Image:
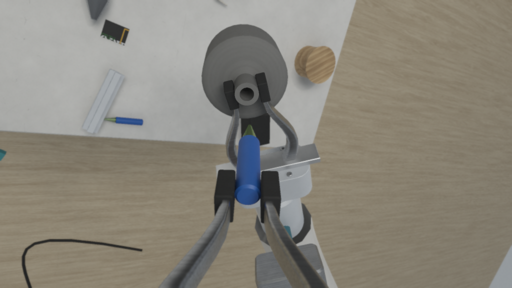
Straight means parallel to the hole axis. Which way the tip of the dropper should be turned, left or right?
It should be turned to the left.
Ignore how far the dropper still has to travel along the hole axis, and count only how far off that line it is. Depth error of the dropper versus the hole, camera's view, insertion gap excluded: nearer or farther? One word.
nearer
